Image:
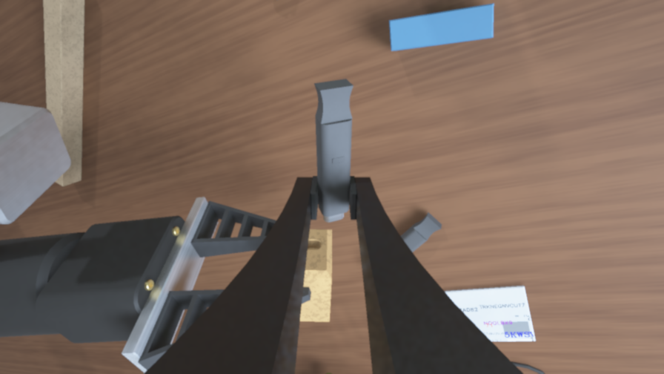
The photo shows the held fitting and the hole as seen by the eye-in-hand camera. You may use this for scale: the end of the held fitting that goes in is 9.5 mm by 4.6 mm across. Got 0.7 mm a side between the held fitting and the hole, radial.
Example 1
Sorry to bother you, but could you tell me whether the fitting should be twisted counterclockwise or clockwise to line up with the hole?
Clockwise
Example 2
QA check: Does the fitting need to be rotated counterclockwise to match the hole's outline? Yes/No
No
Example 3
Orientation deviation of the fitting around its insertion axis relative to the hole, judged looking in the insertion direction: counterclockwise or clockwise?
counterclockwise
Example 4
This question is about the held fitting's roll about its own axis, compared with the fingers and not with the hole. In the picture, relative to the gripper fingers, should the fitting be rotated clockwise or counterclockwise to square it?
It should be rotated clockwise.
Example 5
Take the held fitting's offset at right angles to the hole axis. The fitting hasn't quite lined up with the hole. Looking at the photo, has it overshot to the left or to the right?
It has overshot to the right.
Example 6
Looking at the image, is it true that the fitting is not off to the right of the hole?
No
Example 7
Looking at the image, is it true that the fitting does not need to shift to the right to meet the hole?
Yes
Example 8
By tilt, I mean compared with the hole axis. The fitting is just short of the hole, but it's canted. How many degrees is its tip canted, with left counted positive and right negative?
-2°
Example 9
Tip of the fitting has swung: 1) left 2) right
2
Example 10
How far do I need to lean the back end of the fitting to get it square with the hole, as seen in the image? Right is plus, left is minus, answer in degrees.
2°
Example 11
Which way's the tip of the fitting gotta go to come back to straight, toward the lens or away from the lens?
Away
